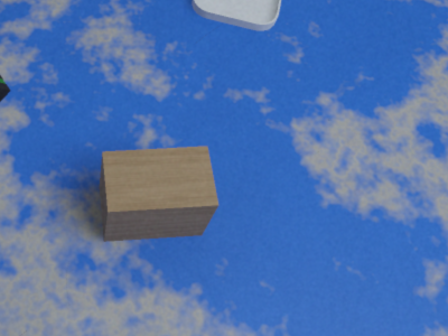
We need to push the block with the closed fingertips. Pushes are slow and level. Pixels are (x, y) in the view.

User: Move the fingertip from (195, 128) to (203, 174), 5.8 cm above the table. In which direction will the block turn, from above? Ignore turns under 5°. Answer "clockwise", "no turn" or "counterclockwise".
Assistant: clockwise
